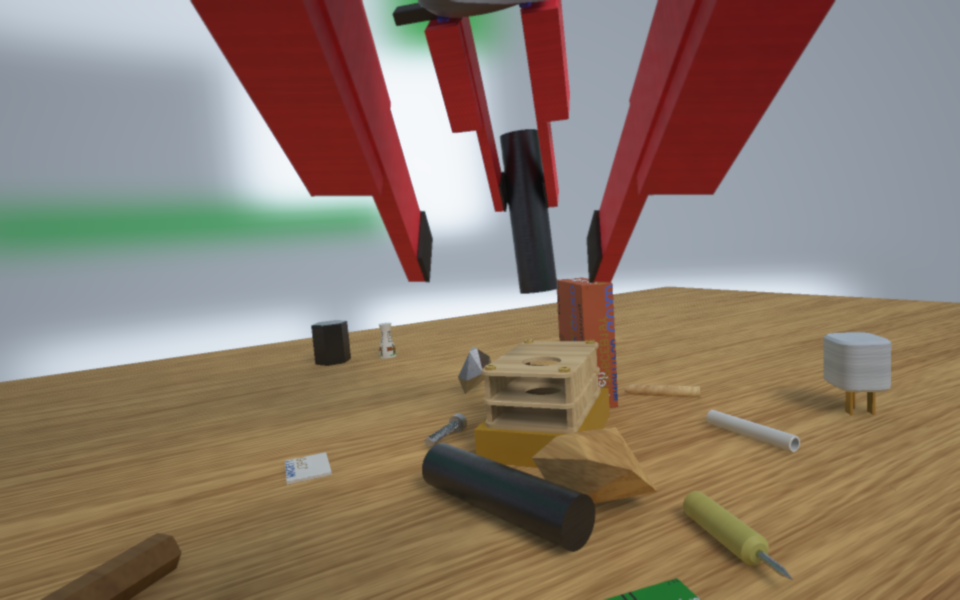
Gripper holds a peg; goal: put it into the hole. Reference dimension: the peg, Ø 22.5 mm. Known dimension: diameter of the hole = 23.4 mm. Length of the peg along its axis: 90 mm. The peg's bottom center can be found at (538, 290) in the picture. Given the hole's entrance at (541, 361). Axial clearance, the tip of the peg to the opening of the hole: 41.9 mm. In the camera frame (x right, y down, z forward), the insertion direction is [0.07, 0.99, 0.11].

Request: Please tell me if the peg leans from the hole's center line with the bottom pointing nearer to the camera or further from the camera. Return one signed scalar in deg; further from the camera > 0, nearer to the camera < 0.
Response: 0
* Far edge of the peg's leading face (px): (538, 289)
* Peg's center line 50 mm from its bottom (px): (527, 205)
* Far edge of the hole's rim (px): (541, 356)
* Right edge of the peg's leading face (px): (558, 288)
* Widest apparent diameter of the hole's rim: 39 px
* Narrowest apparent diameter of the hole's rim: 9 px
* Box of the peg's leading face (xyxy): [519, 287, 557, 293]
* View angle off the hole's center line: 77 degrees
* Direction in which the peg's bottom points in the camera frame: [0.14, 0.99, 0.10]
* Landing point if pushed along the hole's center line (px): (543, 360)
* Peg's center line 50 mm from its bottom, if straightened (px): (533, 204)
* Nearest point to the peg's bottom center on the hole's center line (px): (537, 291)
